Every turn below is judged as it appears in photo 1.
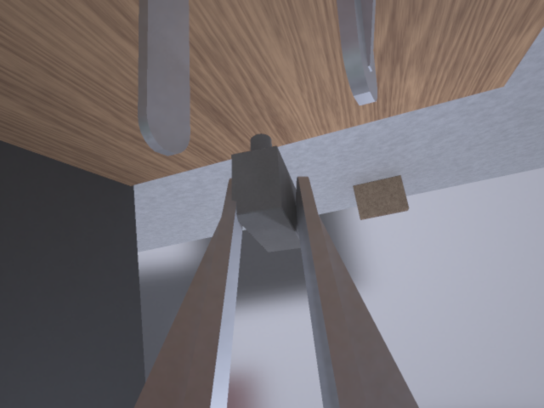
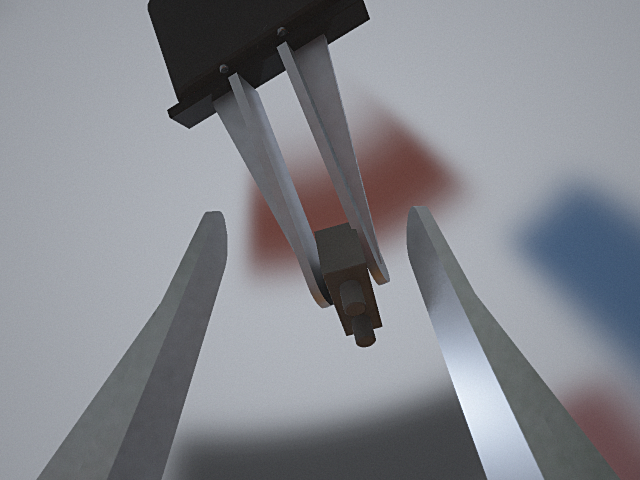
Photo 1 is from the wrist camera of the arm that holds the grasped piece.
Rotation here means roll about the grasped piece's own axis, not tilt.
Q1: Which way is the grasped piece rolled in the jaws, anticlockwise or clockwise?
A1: Anticlockwise
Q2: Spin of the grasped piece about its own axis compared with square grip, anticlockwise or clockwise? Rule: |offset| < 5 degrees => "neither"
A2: Anticlockwise
